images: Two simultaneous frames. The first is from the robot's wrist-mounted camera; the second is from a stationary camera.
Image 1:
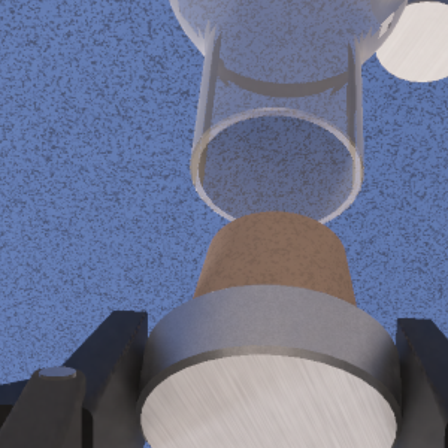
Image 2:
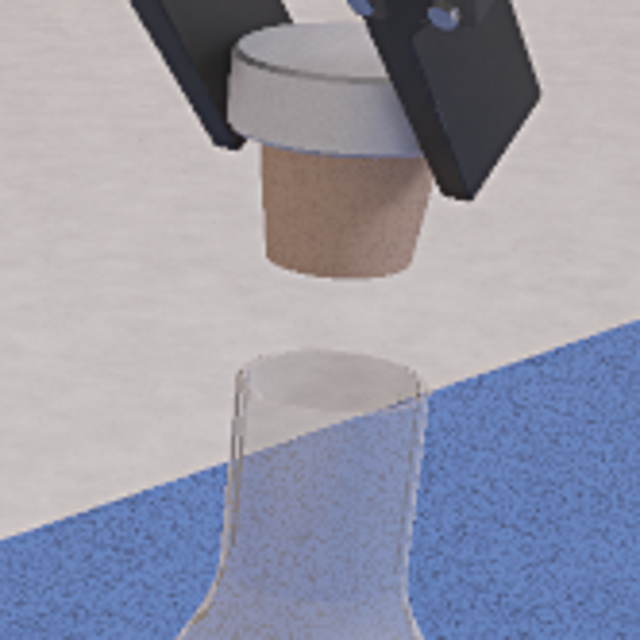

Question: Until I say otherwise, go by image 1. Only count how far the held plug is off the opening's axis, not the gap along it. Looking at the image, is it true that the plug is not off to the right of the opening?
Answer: No
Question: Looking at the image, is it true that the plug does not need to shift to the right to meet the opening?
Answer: Yes
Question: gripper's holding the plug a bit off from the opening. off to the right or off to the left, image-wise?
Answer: to the right
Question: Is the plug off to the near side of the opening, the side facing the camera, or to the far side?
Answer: near
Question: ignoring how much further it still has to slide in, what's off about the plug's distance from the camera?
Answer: it's too close
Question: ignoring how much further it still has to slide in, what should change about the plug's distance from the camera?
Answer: make it farther
